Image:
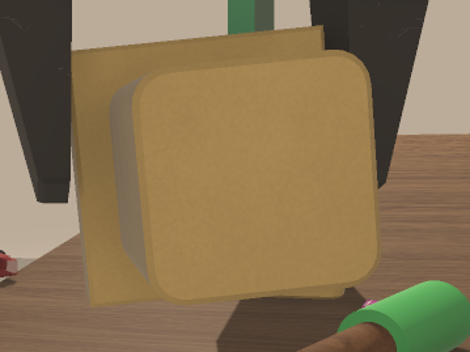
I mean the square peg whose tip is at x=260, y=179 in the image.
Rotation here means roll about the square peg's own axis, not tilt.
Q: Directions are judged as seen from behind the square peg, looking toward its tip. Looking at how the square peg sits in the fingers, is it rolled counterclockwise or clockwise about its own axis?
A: clockwise
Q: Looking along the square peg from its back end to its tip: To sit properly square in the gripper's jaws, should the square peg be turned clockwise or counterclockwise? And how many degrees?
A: 7° counterclockwise
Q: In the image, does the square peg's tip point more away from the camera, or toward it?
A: toward
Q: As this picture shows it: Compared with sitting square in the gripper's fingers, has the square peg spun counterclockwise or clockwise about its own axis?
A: counterclockwise
